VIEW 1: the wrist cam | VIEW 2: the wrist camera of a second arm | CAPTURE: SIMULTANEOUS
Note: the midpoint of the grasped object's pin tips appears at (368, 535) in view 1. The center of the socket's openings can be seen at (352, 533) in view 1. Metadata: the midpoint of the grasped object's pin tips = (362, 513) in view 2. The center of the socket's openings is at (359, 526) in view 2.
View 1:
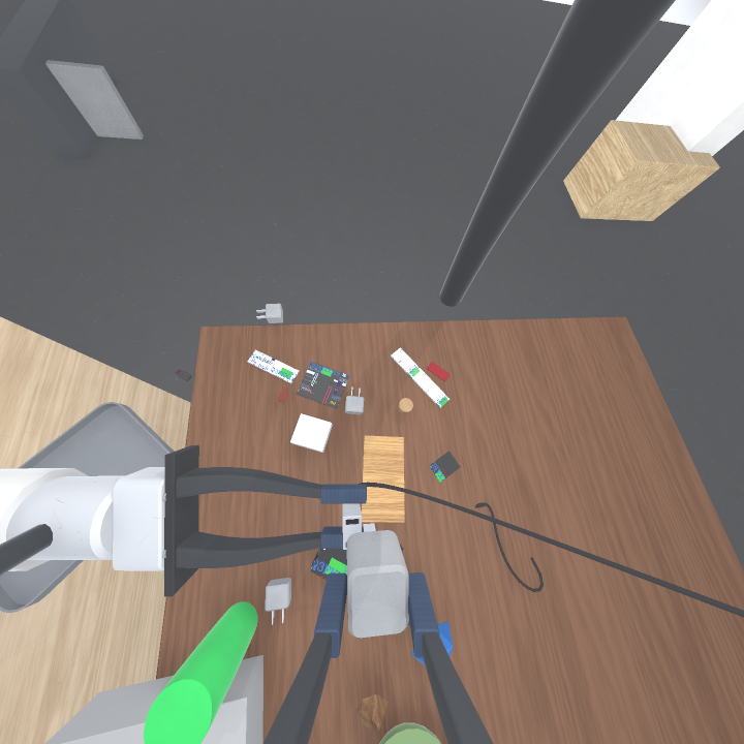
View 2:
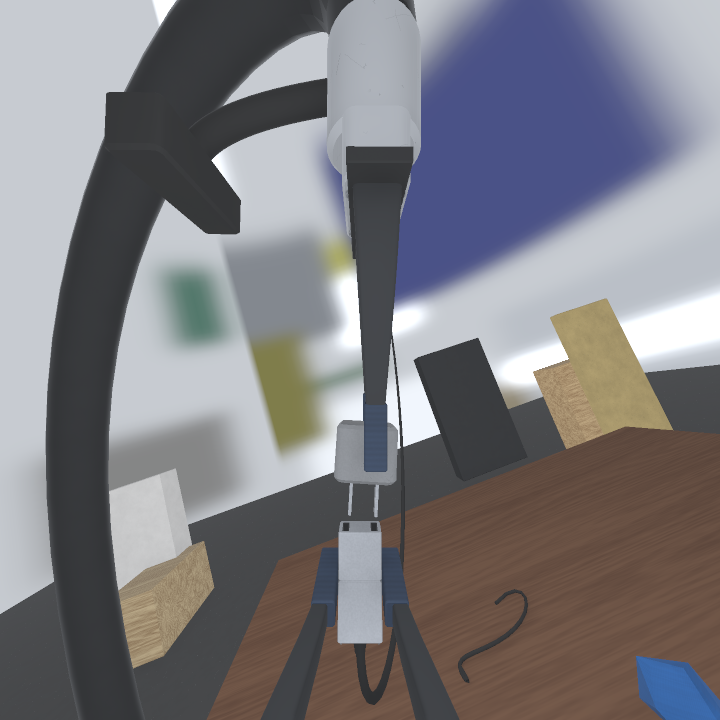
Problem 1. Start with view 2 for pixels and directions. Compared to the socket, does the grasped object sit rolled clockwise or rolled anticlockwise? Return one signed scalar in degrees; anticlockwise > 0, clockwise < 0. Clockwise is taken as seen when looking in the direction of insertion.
0
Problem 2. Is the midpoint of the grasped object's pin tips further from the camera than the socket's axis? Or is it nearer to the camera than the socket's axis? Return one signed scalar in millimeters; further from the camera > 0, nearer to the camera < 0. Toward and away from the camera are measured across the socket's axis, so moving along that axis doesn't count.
9.3
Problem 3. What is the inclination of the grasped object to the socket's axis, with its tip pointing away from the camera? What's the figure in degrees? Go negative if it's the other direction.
0
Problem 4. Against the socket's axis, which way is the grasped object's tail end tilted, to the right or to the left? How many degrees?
3° right
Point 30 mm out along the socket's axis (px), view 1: (354, 570)
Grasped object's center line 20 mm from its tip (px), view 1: (372, 561)
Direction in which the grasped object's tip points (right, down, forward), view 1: [-0.11, -0.04, 0.99]
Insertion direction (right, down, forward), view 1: [-0.11, 0.02, 0.99]
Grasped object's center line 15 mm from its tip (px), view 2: (364, 481)
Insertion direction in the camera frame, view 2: [0.00, 0.99, -0.13]
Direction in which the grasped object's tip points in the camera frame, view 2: [-0.06, 0.99, -0.13]
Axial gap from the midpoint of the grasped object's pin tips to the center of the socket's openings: 1.4 mm
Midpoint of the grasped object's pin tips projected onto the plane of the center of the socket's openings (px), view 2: (362, 516)
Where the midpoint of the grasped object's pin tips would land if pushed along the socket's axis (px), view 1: (368, 534)
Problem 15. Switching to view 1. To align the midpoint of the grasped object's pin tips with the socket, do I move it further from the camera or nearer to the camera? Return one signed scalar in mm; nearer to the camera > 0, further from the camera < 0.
2.3
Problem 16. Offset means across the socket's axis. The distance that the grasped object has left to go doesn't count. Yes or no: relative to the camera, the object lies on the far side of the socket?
Yes
